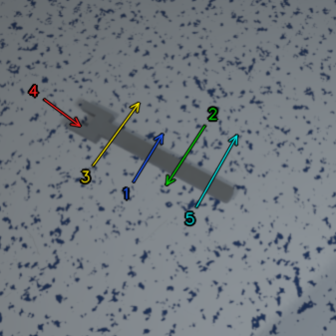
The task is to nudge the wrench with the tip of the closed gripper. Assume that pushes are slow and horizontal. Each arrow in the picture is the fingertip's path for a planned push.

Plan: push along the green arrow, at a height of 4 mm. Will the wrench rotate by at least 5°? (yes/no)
yes

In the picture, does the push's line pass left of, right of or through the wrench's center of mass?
Right of it

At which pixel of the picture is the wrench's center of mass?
[143, 150]

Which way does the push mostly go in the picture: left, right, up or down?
down

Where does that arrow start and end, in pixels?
From [204, 125] to [166, 184]
